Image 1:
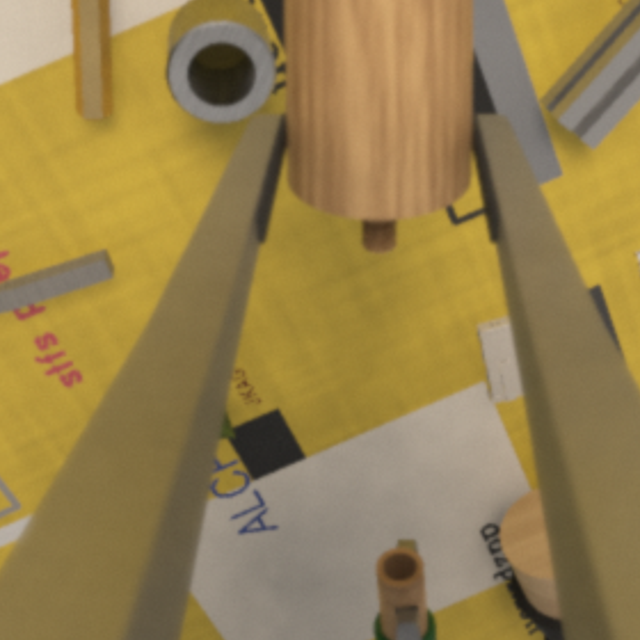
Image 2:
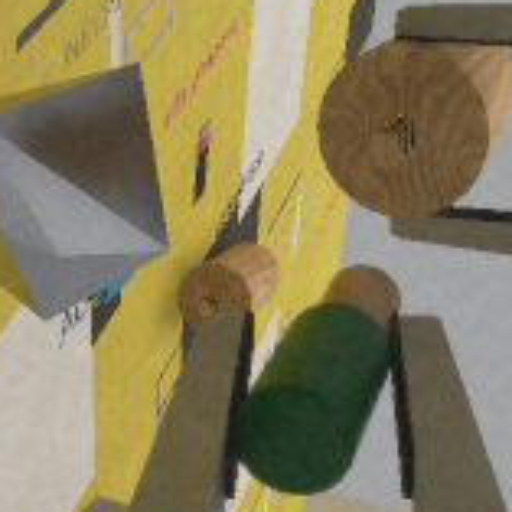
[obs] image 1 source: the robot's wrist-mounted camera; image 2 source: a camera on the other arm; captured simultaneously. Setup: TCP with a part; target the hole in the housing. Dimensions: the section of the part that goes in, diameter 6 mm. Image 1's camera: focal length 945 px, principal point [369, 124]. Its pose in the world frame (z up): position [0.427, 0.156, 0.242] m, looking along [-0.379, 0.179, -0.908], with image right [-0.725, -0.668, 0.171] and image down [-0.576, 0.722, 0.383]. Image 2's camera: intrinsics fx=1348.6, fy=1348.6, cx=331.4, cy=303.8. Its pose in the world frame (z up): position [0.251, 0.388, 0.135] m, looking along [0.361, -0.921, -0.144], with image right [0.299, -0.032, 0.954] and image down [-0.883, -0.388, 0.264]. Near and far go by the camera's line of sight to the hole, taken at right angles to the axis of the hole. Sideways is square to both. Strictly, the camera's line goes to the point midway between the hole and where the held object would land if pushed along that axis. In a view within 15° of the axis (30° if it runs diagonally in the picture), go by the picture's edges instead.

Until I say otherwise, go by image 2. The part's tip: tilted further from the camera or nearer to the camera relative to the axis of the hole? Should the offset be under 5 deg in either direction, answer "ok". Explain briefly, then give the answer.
Tip at [385, 149]
50 mm back along its center line: [439, 95]
If it were straight, that would be at [430, 77]
The difference has a component of 10.8 px further from the camera
At about 5.03 px/mm, that's 10.8 / 5.03 = 2.1 mm
Its rear end leans asin(2.1 / 50) = 2° that way, so its tip points nearer to the camera
Final answer: ok
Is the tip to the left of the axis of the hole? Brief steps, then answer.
Tip at [385, 149], hole at [363, 299]
Gap along the axis ≈ 62.8 mm
Pushed straight in, it lands at [292, 298]
Its miss has a component of 63.2 px to the left
Scale that way ≈ 8.46 px/mm
Offset = 63.2 / 8.46 = 7.5 mm
Final answer: yes
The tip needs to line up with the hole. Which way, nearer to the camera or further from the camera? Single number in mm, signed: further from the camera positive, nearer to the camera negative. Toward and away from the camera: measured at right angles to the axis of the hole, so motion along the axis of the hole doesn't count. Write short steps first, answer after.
Image 2: tip at [385, 149], hole at [363, 299]
Image 1: tip at [379, 244], hole at [399, 566]
Let g be the gap along the axis, d the offset away from image 2's camera, and s the offset to the right in image 2
s ≈ -7.5 mm
In image 2 it looks 23.1 mm out along the axis: 0.43 g - 0.9 d - 0.05 s = 23.1
In image 1 it looks 49.1 mm out along the axis: 0.68 g + 0.3 d - 0.67 s = 49.1
Solving: g = 62.7 mm, d = 4.7 mm
Final answer: -4.7
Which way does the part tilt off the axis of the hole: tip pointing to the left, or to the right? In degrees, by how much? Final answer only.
4 deg left
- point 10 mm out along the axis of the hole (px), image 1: [396, 525]
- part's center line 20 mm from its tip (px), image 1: [379, 137]
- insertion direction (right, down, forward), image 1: [0.07, 0.93, 0.37]
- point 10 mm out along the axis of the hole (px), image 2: [379, 269]
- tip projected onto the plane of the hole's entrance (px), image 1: [402, 530]
